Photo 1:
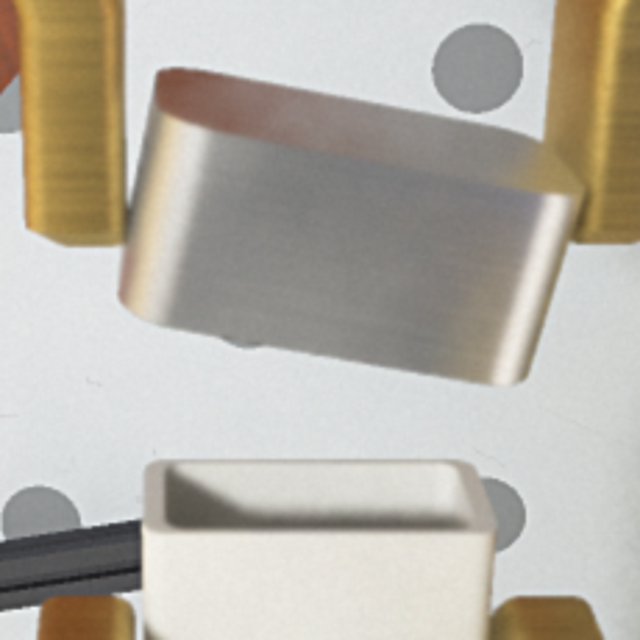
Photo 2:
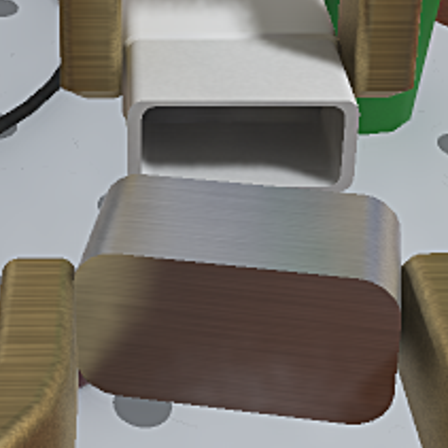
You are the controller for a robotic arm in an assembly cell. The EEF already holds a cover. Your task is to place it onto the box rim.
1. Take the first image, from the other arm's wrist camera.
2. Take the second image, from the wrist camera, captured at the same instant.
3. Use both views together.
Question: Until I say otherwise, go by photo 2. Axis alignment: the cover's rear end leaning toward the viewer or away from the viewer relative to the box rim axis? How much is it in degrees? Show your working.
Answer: Leading end at [248, 251]
10 mm back along its center line: [238, 306]
If it were straight, that would be at [257, 307]
The difference has a component of 3.1 px toward the viewer
At about 7.92 px/mm, that's 3.1 / 7.92 = 0.4 mm
Its rear end leans asin(0.4 / 10) = 2° that way, so its leading end points away from the viewer
So: Toward, 2 deg
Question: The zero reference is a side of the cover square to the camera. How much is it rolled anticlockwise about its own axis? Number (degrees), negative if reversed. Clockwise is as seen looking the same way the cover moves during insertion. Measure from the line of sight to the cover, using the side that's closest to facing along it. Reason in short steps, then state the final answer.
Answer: Across its leading end, its midline runs from [105, 236] to [397, 266]
Square to the camera, that would run from [106, 222] to [394, 281]
So it's rolled about 7° anticlockwise
So: 7
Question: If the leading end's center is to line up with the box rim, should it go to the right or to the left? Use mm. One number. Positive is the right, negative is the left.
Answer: 1.3
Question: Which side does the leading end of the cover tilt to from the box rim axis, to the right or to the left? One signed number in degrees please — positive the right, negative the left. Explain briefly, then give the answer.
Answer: Leading end at [248, 251]
10 mm back along its center line: [238, 306]
If it were straight, that would be at [257, 307]
The difference has a component of 18.7 px to the left
At about 9.74 px/mm, that's 18.7 / 9.74 = 1.9 mm
Its rear end leans asin(1.9 / 10) = 11° that way, so its leading end points to the right
So: 11
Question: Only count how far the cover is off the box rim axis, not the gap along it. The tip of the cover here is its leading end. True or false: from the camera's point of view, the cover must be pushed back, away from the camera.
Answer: False
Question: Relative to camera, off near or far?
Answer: Far
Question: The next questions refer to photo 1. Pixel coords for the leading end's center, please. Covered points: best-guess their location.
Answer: [318, 313]
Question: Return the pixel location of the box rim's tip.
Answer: [315, 495]
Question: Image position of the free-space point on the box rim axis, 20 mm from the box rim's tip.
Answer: [323, 255]
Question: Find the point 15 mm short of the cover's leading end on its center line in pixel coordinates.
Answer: [363, 133]
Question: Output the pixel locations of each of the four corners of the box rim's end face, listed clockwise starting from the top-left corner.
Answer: [144, 458], [473, 458], [501, 534], [142, 534]
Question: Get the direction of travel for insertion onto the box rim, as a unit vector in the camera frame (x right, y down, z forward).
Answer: [0.00, 0.93, 0.36]
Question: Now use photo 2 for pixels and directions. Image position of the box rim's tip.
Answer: [242, 147]
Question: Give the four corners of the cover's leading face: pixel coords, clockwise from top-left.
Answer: [104, 169], [403, 196], [391, 332], [106, 301]
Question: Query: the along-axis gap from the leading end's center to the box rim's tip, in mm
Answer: 13.1 mm
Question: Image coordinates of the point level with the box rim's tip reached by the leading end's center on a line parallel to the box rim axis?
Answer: [237, 187]
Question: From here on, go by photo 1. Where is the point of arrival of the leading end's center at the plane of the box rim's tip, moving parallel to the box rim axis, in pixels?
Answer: [312, 462]
